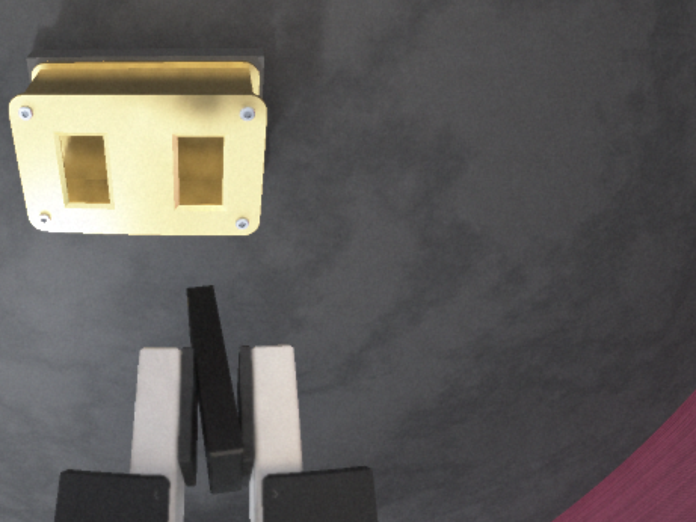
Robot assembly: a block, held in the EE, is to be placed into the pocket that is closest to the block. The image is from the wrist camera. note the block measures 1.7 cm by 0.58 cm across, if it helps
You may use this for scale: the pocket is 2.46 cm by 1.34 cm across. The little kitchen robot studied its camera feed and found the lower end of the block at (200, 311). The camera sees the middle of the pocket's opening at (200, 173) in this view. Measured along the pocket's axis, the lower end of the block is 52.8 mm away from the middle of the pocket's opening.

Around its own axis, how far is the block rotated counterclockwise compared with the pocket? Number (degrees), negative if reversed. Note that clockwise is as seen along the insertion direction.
2.3
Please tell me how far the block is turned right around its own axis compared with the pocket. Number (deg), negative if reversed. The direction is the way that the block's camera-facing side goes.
-2.3
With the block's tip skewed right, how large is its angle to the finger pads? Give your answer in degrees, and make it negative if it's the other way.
-7.5
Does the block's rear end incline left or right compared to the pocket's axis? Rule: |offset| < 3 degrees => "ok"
right
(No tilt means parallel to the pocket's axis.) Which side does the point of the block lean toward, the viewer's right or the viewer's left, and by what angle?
The viewer's left, 7.5°
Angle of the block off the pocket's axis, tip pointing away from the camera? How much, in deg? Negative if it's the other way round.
0.5
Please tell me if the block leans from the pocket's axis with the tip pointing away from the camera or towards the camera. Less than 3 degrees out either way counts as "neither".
neither
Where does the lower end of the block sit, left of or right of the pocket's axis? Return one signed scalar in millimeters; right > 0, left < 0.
0.9
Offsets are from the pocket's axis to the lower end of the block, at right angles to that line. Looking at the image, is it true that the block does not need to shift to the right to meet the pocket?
Yes
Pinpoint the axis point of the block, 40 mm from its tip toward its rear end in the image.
(225, 468)
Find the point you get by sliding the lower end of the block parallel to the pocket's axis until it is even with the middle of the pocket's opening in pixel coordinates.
(203, 180)
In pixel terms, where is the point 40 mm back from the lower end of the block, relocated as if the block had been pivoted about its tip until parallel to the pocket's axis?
(195, 470)
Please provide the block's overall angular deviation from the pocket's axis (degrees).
7.5 degrees
